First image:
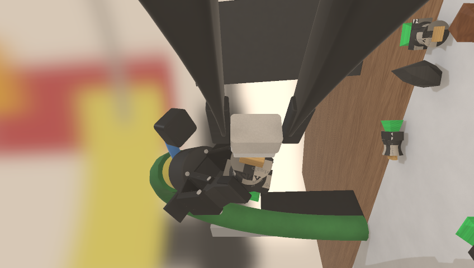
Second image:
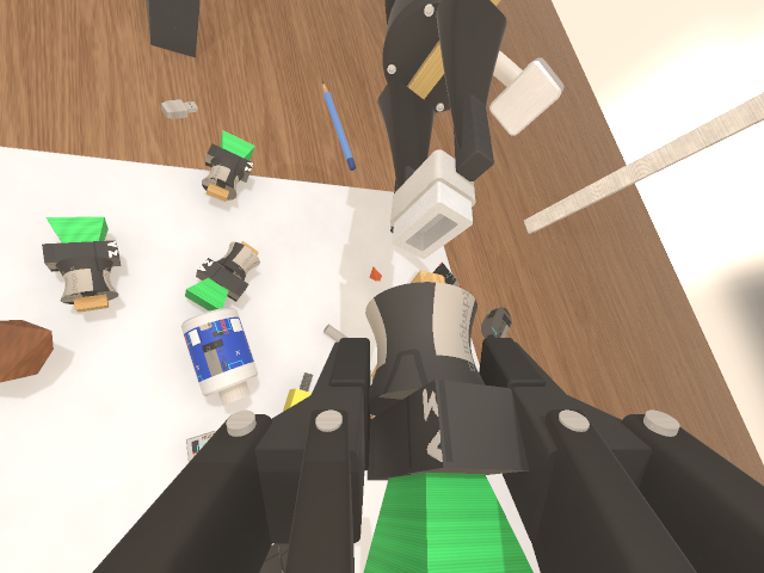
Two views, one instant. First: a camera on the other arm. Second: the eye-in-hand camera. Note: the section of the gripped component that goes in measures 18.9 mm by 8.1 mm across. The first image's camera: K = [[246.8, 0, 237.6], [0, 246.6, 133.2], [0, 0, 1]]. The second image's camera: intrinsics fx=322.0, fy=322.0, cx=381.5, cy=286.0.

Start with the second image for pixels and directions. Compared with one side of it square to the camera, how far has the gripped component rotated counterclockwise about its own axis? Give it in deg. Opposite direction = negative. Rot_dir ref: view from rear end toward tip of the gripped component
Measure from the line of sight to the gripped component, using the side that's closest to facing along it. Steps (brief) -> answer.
Across its tip, its midline runs from [407, 286] to [429, 290]
Square to the camera, that would run from [406, 289] to [430, 287]
So it's rolled about 28° clockwise
=> -28
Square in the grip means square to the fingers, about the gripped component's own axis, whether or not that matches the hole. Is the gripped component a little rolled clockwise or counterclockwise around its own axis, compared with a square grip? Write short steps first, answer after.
Across its tip, its midline runs from [407, 286] to [429, 290]
Square in the fingers, that would run from [406, 288] to [430, 288]
So it's rolled about 20° clockwise
=> clockwise
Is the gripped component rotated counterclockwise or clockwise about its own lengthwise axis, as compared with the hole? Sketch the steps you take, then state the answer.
Across its tip, its midline runs from [407, 286] to [429, 290]
Matched to the hole, that would run from [409, 284] to [428, 292]
So it's rolled about 13° counterclockwise
=> counterclockwise
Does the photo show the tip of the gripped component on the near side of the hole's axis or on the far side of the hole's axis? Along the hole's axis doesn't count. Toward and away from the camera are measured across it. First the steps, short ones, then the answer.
The second image: tip at [418, 288], hole at [430, 233]
The first image: tip at [253, 155], hole at [253, 146]
Let g be the gap along the axis, d the offset away from the second image's camera, and s the offset to the right in the second image
s ≈ -3.6 mm
In the second image it looks 17.2 mm out along the axis: 0.75 g + 0.66 d + 0.01 s = 17.2
In the first image it looks 0.4 mm across the axis (right is positive): 0.86 d - 0.51 s = 0.4
Solving: g = 24.5 mm, d = -1.7 mm
=> near side
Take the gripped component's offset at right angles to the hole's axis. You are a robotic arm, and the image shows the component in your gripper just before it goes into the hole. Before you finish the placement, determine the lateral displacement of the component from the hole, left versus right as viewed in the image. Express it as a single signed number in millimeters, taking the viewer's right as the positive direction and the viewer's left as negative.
-3.6 mm
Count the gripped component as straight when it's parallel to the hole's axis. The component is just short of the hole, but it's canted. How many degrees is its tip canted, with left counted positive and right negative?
+5°
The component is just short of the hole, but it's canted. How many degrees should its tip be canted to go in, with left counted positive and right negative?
-5°
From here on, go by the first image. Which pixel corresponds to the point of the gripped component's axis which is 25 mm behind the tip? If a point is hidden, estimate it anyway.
[249, 168]
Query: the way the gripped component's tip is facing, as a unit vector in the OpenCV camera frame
[0.07, -0.52, -0.85]
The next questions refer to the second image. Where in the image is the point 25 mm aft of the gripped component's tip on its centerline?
[424, 363]
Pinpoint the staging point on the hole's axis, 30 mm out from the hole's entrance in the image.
[429, 306]
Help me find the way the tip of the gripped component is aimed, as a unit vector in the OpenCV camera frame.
[0.00, -0.83, 0.56]
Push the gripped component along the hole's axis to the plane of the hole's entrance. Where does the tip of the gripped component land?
[420, 230]
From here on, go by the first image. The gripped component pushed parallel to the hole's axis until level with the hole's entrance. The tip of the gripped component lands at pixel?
[255, 141]
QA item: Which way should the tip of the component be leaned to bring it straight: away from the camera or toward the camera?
The tip should be leaned 4° toward the camera.
